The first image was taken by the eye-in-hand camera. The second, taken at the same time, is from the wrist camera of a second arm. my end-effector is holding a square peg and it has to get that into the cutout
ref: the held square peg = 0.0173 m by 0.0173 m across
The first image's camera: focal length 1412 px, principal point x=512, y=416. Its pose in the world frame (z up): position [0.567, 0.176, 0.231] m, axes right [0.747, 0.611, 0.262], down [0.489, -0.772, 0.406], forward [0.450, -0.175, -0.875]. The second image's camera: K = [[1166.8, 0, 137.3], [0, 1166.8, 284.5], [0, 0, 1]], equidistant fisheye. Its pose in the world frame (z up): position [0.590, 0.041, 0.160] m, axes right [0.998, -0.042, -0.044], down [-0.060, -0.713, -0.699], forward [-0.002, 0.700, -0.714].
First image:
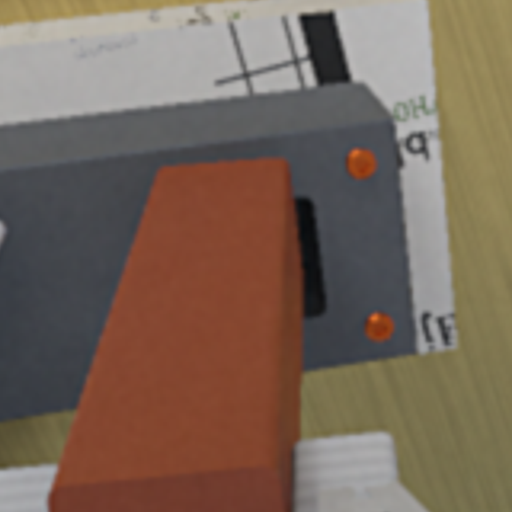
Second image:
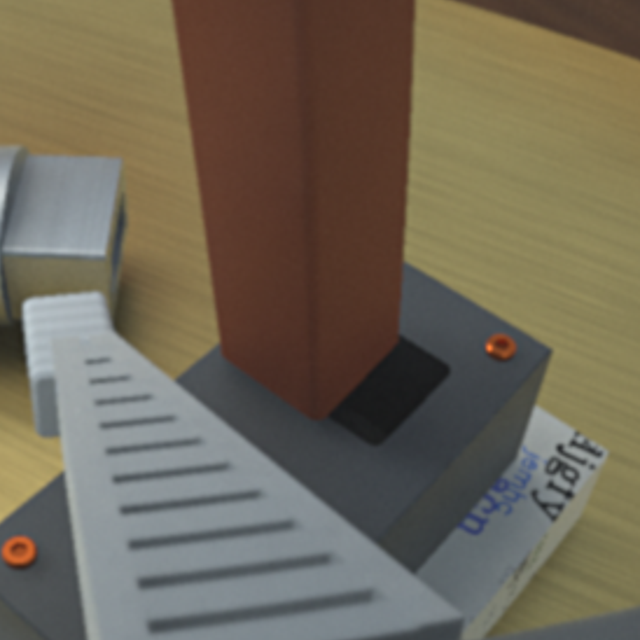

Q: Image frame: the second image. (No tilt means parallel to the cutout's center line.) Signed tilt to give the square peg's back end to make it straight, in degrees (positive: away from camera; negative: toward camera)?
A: +6°
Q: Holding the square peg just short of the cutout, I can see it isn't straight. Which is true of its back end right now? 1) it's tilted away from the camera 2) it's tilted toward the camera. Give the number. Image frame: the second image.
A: 2
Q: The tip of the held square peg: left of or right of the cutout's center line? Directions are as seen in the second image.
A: left
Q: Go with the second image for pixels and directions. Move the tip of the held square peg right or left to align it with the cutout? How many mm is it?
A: right, 7.4 mm
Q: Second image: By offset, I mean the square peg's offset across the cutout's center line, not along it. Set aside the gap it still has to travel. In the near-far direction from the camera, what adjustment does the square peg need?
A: Move it nearer the camera.
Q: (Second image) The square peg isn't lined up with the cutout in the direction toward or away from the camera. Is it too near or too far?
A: Too far
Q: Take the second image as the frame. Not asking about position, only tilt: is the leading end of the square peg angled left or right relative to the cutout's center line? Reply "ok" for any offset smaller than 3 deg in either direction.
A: right
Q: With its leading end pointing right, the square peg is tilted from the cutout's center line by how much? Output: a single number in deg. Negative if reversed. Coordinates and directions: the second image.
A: 4
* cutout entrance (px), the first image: x=257, y=265
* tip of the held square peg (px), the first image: x=230, y=225
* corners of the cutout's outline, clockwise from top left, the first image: x=182, y=212, x=313, y=195, x=328, y=315, x=203, y=334
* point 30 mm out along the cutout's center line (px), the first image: x=283, y=344
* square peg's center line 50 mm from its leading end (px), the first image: x=208, y=375
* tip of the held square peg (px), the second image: x=309, y=345
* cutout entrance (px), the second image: x=363, y=373
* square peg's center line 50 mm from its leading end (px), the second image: x=297, y=47
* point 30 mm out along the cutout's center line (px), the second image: x=388, y=201
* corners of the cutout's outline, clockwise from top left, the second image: x=269, y=377, x=351, y=304, x=455, y=369, x=376, y=449
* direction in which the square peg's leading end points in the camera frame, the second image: [0.14, 0.62, 0.77]
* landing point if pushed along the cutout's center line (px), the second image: x=308, y=358
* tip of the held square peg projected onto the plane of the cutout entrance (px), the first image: x=229, y=219
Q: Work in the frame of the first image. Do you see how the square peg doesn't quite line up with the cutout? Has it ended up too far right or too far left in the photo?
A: It's ended up too far left.
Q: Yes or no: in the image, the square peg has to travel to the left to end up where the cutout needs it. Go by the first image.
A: No
